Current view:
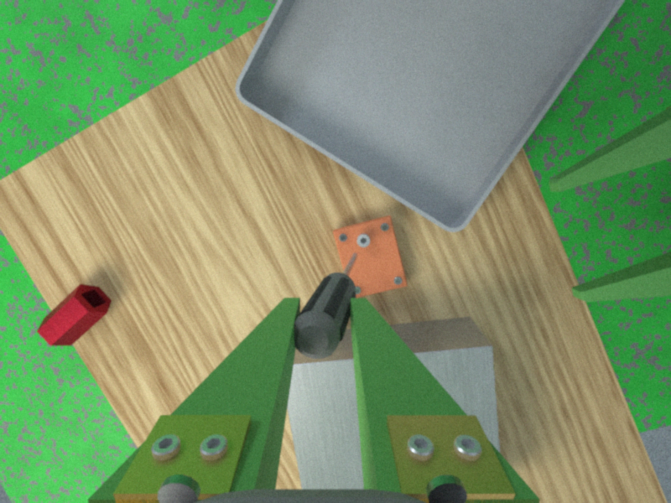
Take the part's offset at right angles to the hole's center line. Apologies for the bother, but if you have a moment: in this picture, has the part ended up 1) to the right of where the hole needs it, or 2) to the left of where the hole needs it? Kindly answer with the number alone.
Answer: 2
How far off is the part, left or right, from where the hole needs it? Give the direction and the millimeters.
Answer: 5.0 mm left
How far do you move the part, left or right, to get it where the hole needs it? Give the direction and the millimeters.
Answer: 5.0 mm right
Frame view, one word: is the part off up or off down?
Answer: down
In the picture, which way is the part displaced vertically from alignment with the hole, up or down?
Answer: Down
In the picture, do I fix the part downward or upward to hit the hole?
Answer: Fix it upward in the picture.
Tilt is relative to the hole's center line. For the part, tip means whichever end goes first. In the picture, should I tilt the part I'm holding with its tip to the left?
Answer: Yes
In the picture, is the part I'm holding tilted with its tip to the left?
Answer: No
